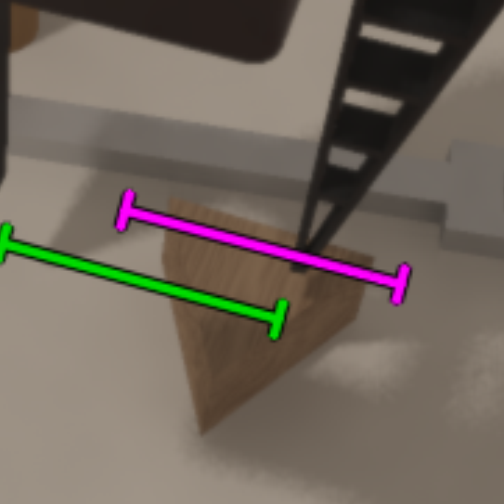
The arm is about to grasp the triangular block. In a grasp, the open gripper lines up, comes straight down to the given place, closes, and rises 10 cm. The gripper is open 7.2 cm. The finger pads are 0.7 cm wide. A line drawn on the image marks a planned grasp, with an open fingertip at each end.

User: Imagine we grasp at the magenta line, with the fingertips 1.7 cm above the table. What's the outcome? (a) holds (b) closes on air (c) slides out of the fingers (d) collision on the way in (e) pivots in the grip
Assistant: a
